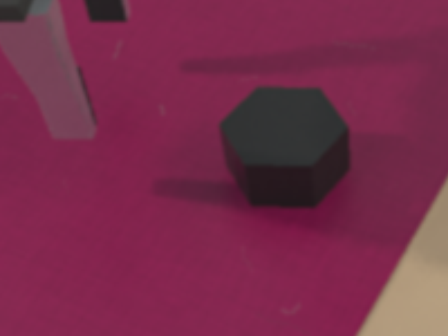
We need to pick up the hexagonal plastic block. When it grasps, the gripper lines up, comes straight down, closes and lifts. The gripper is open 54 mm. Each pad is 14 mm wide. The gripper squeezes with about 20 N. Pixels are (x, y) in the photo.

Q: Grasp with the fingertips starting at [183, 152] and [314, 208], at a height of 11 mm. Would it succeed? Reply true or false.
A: false
